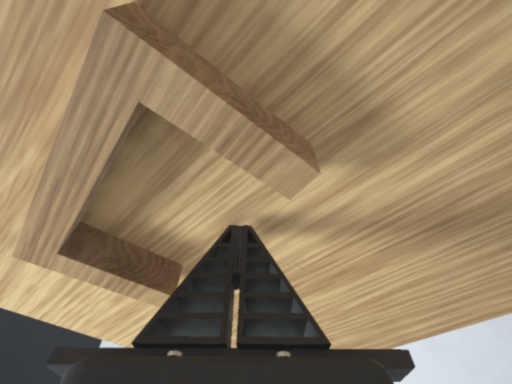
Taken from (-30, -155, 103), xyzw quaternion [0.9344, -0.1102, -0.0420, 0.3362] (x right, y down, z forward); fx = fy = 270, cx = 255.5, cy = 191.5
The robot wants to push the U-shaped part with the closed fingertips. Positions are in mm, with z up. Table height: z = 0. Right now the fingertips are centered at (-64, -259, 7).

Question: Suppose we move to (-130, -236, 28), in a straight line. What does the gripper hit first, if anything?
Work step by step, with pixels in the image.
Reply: Path of the gripper's tip: (240, 234) to (85, 259)
Height above the table: 7 mm to 28 mm
Nothing is in the way.
Answer: Nothing

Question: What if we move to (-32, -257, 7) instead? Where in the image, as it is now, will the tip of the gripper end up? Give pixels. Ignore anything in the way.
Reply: (298, 223)

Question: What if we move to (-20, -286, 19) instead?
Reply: (332, 272)
